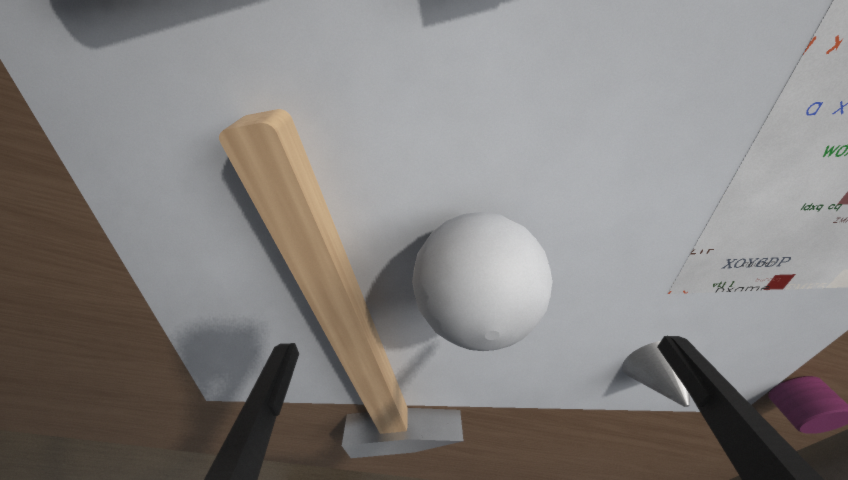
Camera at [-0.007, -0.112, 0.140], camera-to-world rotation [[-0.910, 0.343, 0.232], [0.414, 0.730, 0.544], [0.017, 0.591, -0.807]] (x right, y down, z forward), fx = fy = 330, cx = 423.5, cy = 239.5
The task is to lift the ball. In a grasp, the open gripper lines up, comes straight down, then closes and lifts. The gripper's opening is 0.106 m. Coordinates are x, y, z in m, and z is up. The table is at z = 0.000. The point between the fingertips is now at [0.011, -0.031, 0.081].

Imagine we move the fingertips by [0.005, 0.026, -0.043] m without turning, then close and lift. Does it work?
Yes

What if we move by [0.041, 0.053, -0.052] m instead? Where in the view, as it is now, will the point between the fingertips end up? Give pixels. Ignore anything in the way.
[423, 338]

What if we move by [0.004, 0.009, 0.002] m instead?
[479, 368]
